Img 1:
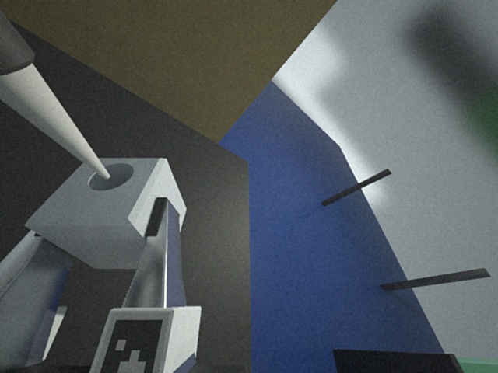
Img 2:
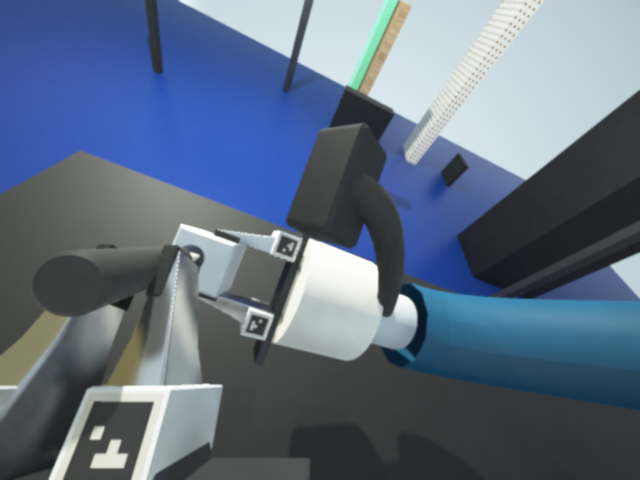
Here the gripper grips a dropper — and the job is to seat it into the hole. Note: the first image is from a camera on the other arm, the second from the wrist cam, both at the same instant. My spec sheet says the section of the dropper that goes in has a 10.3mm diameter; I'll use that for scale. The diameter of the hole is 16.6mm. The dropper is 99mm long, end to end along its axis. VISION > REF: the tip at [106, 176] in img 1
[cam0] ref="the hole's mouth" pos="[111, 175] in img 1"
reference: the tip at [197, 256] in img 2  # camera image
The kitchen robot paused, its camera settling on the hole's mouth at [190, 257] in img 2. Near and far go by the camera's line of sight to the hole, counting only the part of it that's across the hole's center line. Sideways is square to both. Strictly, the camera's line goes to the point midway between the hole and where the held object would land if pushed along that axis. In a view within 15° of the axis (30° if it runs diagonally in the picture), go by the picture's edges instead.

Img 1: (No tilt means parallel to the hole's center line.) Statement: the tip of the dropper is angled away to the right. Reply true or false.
true
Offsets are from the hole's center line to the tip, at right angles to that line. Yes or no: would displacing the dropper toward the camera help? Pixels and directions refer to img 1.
No
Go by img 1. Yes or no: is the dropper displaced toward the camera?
Yes
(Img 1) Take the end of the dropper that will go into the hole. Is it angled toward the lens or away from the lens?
Away from the lens
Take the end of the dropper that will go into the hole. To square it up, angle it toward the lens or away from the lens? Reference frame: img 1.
Toward the lens
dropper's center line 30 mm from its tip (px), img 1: [30, 97]
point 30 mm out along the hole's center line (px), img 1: [56, 99]
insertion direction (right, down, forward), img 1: [0.00, 0.69, 0.73]
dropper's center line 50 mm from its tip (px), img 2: [165, 263]
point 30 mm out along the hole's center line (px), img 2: [165, 259]
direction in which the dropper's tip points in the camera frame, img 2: [-0.24, 0.00, 0.97]
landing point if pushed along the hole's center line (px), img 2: [200, 256]
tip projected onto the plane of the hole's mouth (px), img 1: [112, 184]
